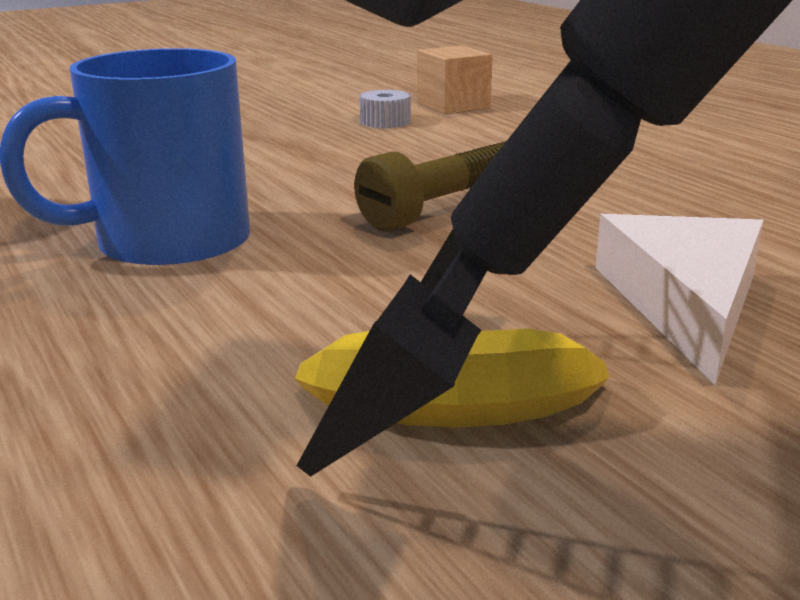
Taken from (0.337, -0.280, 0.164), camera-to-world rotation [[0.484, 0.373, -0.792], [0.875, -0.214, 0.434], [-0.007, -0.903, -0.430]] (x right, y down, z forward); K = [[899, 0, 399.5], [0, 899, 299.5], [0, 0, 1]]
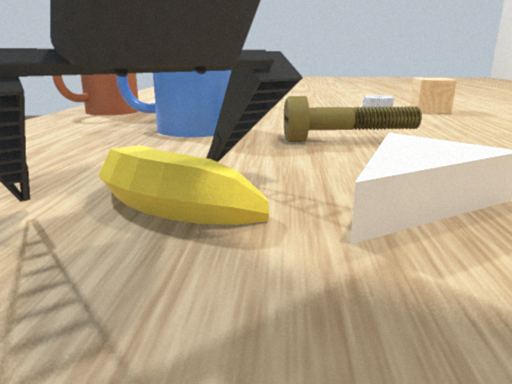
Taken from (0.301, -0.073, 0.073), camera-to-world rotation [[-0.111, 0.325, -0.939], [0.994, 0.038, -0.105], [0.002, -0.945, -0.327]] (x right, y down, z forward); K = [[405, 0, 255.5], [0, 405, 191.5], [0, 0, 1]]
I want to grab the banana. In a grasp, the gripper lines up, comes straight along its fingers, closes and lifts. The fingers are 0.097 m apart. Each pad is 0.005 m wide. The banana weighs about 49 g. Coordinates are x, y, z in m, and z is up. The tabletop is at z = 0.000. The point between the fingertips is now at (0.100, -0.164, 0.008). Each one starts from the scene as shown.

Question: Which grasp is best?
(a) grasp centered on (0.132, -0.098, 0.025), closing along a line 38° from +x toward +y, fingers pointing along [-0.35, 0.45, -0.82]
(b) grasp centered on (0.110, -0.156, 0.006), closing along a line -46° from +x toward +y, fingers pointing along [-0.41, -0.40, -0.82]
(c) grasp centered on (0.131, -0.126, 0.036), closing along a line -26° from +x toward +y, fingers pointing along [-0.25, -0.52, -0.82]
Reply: (b)

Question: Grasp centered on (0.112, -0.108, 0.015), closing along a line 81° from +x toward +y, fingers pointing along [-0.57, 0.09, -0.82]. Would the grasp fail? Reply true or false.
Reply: true

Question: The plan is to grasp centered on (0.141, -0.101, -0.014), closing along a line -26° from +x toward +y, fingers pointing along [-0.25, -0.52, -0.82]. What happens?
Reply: A finger hits the table on the way in.
